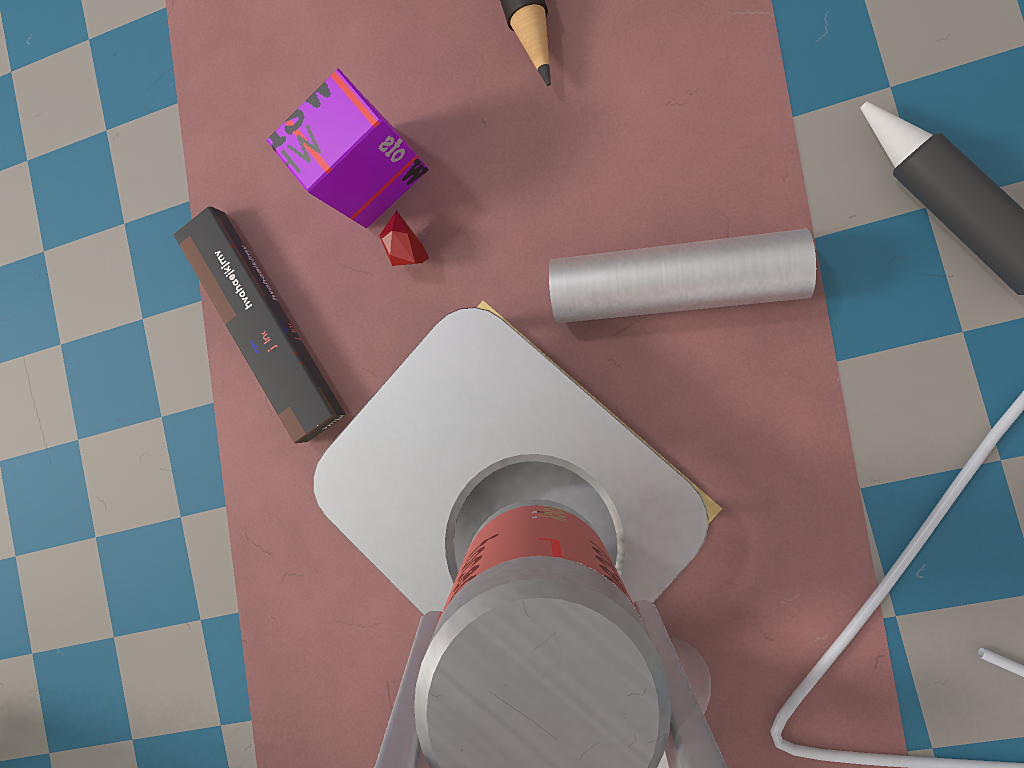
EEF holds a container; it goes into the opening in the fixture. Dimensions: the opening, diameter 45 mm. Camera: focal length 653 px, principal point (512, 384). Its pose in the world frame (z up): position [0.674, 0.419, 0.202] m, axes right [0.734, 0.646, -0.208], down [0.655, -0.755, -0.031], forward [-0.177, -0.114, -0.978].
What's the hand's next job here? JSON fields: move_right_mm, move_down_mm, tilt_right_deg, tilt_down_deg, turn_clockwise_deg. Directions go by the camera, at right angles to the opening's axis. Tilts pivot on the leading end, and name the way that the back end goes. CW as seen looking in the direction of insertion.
{"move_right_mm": -2.7, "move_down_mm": -3.6, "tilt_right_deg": -7, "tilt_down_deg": -4, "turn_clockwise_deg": 0}
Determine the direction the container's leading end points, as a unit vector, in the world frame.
[-0.14, -0.11, -0.98]
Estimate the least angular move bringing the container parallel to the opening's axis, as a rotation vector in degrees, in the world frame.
[2, -8, 1]
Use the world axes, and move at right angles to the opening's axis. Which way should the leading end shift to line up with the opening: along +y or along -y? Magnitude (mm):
0.9 mm +y
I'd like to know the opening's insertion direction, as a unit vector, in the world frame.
[0.00, -0.08, -1.00]
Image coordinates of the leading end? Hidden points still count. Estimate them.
(536, 569)
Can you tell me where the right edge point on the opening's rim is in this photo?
(617, 547)
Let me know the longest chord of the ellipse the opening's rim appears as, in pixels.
170
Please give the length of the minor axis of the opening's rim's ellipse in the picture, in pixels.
163
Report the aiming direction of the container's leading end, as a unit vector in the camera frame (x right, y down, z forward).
[0.03, 0.02, 1.00]
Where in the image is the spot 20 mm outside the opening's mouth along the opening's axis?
(522, 557)
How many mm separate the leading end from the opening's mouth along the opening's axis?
Hard to tell when looking along the axis: roughly 9 to 28 mm. A look from the side would settle it.
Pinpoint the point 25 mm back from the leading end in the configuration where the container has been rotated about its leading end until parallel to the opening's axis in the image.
(522, 591)
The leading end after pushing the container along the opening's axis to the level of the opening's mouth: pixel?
(543, 559)
